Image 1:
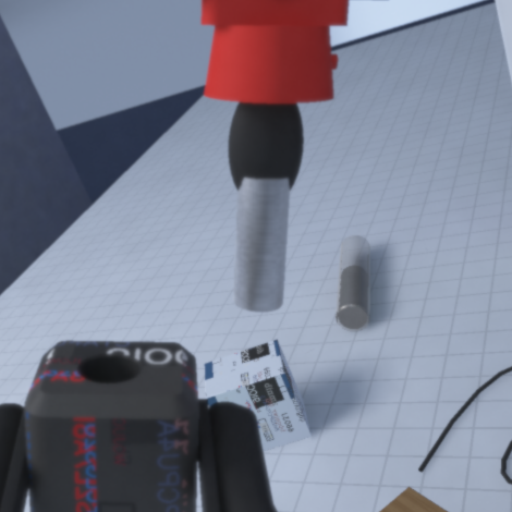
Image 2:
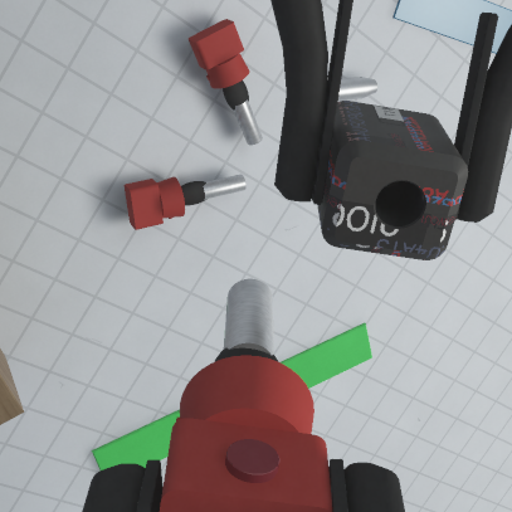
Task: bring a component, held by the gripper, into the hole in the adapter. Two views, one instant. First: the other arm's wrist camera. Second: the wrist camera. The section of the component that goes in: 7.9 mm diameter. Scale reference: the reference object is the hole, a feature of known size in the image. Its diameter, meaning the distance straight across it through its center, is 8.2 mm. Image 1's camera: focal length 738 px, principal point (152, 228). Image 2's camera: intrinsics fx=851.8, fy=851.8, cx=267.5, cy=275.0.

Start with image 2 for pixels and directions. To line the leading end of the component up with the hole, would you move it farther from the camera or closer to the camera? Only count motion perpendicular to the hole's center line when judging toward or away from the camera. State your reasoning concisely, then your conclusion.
Image 2: leading end at (250, 297), hole at (400, 204)
Image 1: leading end at (258, 303), hole at (110, 367)
Let g be the gap along the axis, d the offset away from image 2's camera, and s the offset to the right in image 2
s ≈ -27.6 mm
In image 2 it looks 5.8 mm out along the axis: 0.42 g + 0.88 d + 0.21 s = 5.8
In image 1 it looks 9.5 mm out along the axis: 0.89 g + 0.44 d - 0.11 s = 9.5
Solving: g = 1.0 mm, d = 12.7 mm
=> Closer
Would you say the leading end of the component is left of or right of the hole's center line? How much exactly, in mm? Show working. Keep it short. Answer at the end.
Leading end at (250, 297), hole at (400, 204)
Gap along the axis ≈ 1.0 mm
Pushed straight in, it lands at (250, 294)
Its miss has a component of 161.8 px left
Scale that way ≈ 5.86 px/mm
Offset = 161.8 / 5.86 = 27.6 mm
=> Left, 27.6 mm
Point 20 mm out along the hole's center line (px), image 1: (107, 224)
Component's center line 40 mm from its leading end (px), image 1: (270, 45)
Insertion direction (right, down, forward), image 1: [0.00, 0.96, 0.28]
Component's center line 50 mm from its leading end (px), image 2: (244, 497)
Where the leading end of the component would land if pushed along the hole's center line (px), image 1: (257, 309)
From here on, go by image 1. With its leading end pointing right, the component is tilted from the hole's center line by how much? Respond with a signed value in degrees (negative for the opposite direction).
0
